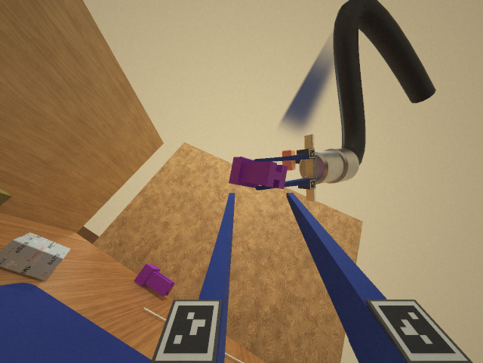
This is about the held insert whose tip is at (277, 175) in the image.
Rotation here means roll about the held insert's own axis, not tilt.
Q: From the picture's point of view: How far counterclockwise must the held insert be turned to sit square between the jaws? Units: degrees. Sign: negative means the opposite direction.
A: +16
